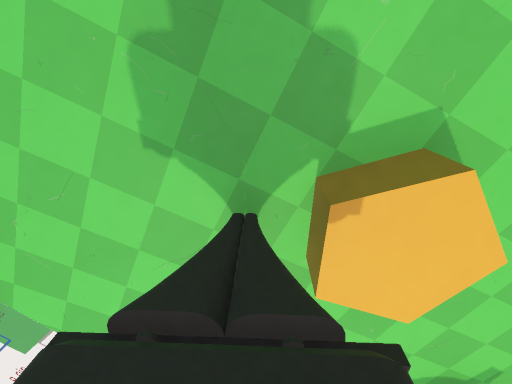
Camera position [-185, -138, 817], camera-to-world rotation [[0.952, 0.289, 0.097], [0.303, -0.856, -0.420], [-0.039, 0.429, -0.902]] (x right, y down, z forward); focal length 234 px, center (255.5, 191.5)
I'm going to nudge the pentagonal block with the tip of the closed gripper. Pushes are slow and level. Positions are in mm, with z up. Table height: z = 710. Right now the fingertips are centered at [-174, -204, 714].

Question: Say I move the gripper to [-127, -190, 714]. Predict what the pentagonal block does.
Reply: It slides along with almost no turn.

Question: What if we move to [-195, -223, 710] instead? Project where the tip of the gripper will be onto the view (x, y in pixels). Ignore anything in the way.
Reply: [200, 235]
